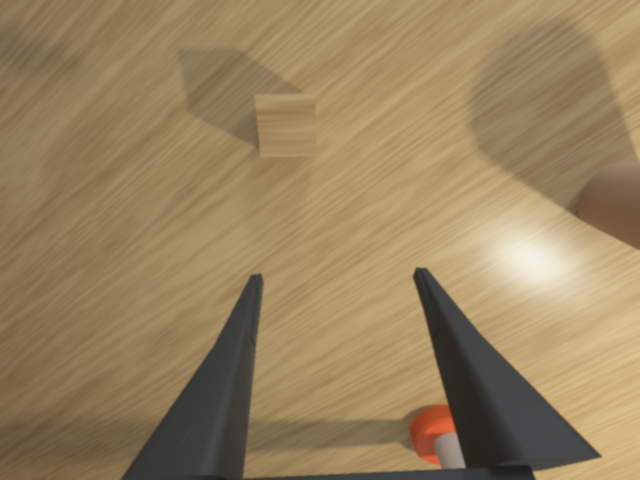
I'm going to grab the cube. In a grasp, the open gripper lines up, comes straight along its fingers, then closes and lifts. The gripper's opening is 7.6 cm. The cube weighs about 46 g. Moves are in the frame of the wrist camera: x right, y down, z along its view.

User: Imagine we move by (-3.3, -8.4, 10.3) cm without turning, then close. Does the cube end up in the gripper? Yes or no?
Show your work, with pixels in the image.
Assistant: Open fingertips: (248, 163) and (336, 160)
Their height above the table: 1.2 cm
Way in: clear.
Between the pads: nothing. They close 0.4 cm to the side of it.
Answer: No

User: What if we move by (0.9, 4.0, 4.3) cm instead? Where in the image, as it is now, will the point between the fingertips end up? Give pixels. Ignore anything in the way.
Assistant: (348, 328)

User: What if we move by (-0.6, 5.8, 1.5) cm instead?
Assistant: (326, 375)
